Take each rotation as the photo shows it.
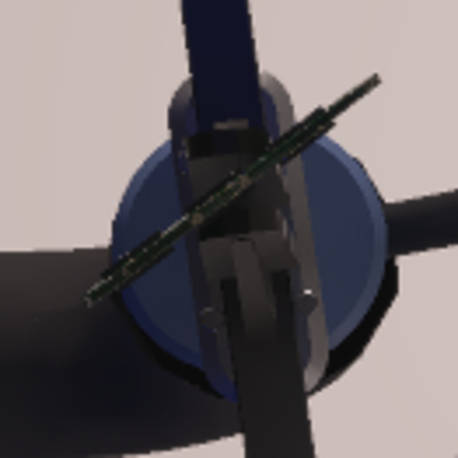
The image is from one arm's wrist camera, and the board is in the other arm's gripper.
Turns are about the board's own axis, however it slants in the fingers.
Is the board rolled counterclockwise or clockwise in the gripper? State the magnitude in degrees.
counterclockwise, 31°

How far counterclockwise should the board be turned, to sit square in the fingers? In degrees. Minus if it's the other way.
-31
